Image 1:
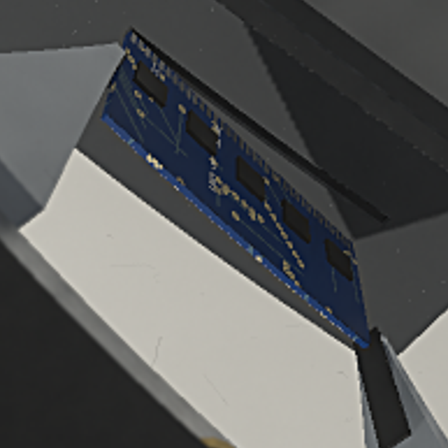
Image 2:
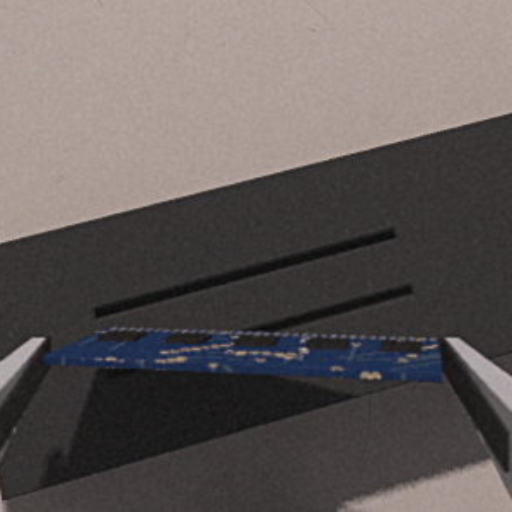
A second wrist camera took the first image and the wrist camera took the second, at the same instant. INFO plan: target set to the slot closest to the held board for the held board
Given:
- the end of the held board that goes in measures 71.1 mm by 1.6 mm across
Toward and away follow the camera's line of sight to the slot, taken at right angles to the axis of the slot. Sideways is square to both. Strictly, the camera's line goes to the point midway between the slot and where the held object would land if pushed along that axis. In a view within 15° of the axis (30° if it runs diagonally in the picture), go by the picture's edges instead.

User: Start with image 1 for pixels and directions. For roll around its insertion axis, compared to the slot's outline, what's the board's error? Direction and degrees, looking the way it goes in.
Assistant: Clockwise 15°
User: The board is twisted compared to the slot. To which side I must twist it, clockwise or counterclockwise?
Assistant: Counterclockwise
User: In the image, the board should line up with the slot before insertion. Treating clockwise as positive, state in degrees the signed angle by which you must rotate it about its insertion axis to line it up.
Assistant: -15°
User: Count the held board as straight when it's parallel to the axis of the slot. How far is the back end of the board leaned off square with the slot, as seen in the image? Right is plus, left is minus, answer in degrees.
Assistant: 16°
